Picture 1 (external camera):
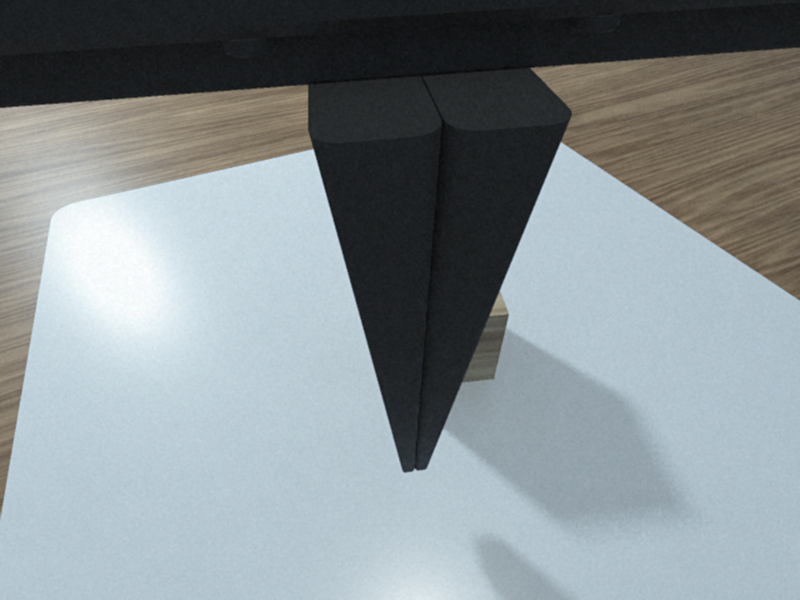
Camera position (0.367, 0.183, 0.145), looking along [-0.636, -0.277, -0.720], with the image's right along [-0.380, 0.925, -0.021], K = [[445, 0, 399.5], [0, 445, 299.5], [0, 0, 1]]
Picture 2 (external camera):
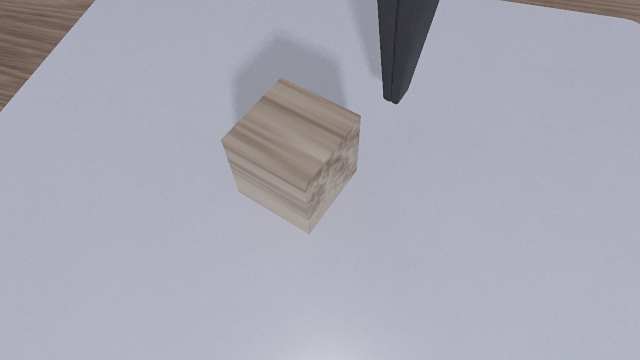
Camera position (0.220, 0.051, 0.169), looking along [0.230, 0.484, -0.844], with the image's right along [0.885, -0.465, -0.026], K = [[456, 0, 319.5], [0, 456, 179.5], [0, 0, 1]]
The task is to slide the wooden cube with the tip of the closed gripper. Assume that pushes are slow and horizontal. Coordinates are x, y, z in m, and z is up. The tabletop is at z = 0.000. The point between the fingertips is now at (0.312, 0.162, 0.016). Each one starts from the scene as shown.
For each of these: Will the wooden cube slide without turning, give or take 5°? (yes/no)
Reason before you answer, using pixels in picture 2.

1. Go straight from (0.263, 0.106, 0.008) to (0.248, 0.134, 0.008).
Center of mass: (295, 156)
Path: (364, 253) to (294, 213)
Looking along the push, its line passes 0.017 m left of the center of mass.
Pushing on the left turns it clockwise.
Answer: no

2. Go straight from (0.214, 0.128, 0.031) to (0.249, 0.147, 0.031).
Center of mass: (295, 156)
Path: (206, 237) to (277, 156)
The line of the push goes through the center of mass.
That leaves almost no lever to turn it.
Answer: yes

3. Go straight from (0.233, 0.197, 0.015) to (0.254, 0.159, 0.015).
Center of mass: (295, 156)
Path: (203, 110) to (280, 152)
The line of the push goes through the center of mass.
That leaves almost no lever to turn it.
Answer: yes

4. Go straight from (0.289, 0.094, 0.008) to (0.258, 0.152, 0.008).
Center of mass: (295, 156)
Path: (439, 250) to (297, 171)
The line of the push goes through the center of mass.
That leaves almost no lever to turn it.
Answer: yes

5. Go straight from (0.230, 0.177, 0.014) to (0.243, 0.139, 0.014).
Center of mass: (295, 156)
Path: (212, 147) to (277, 202)
Looking along the push, its line passes 0.018 m right of the center of mass.
Pushing on the right turns it counterclockwise.
Answer: no

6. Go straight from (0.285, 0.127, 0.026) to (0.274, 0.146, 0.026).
Center of mass: (295, 156)
Path: (387, 165) to (338, 140)
Looking along the push, its line passes 0.012 m right of the center of mass.
Pushing on the right turns it counterclockwise.
Answer: no

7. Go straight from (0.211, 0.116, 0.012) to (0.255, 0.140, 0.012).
Center of mass: (295, 156)
Path: (222, 292) to (303, 190)
Looking along the push, its line passes 0.009 m right of the center of mass.
Pushing on the right turns it counterclockwise.
Answer: no

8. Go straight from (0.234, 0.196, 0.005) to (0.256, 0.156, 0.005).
Center of mass: (295, 156)
Path: (210, 126) to (290, 171)
The line of the push goes through the center of mass.
That leaves almost no lever to turn it.
Answer: yes
